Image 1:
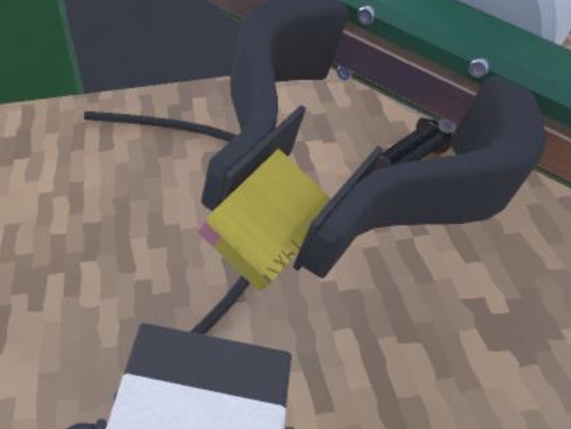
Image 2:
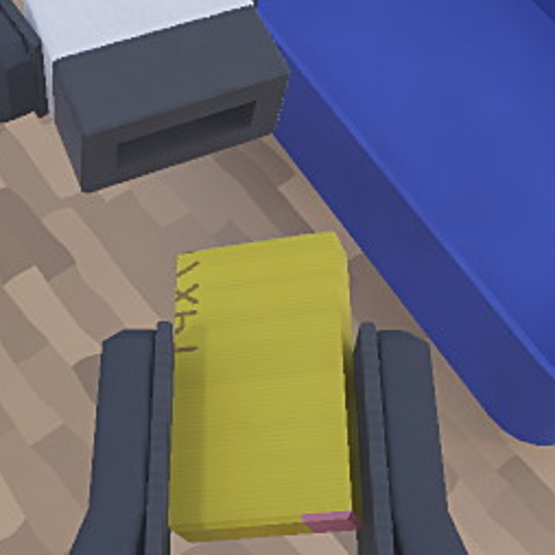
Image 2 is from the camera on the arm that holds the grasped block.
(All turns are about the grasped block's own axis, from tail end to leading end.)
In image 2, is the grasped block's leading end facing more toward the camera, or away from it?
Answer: away
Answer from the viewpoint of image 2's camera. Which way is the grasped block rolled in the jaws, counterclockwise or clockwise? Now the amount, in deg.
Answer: 18.4° counterclockwise
